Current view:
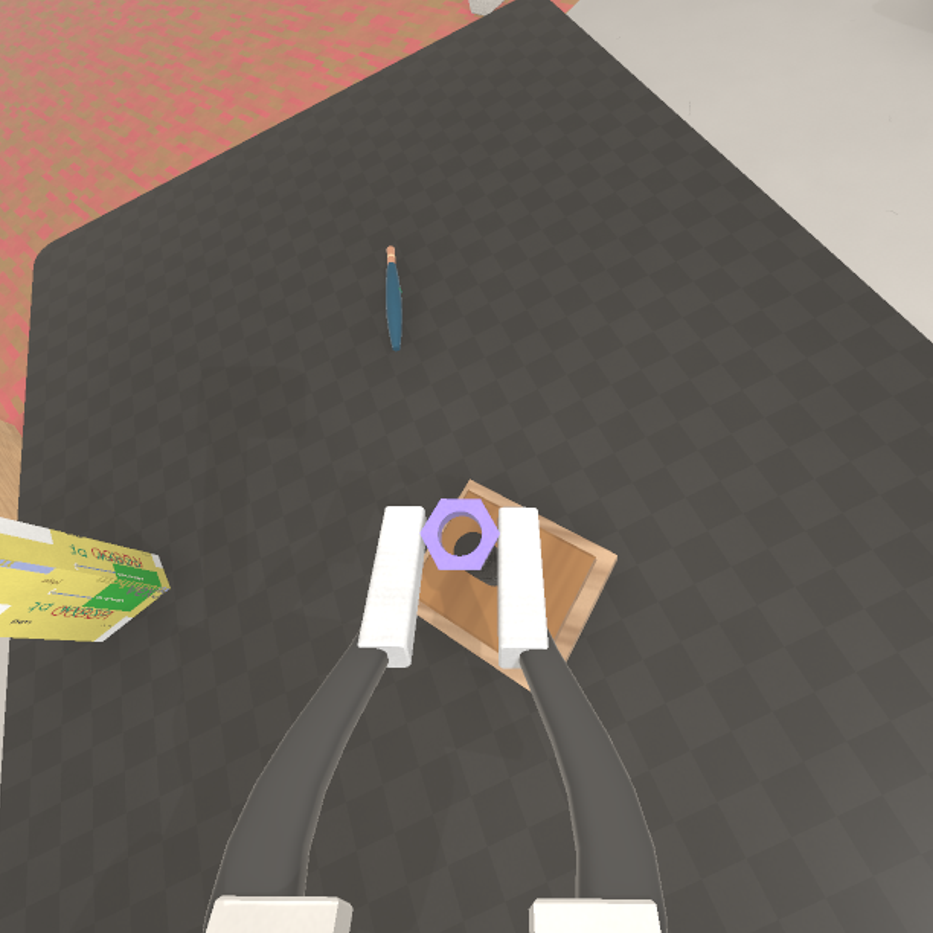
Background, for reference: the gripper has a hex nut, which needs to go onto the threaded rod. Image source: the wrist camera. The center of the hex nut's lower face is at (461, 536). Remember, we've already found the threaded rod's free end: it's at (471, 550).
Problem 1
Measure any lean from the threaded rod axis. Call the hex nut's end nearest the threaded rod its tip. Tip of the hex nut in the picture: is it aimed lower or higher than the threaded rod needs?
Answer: higher

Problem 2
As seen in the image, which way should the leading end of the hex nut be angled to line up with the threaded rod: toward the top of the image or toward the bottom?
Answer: bottom

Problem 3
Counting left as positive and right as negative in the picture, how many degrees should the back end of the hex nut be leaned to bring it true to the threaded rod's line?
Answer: 13.4°

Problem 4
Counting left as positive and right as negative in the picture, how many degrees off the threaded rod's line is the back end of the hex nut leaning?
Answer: -13.4°

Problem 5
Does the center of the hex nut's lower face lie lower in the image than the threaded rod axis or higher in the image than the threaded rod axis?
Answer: higher

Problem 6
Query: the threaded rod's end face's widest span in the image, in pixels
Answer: 39 px

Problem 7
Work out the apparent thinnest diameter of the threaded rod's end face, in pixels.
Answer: 36 px

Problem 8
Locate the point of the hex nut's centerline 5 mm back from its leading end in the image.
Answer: (460, 534)

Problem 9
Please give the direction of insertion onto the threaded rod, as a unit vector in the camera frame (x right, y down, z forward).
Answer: [0.23, 0.40, 0.89]

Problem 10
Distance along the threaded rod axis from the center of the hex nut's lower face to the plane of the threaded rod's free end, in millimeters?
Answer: 2.2 mm

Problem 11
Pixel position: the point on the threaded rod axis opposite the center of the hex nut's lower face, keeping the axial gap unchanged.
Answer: (469, 548)

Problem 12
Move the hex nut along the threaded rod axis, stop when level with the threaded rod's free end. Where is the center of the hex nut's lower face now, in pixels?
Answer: (464, 539)
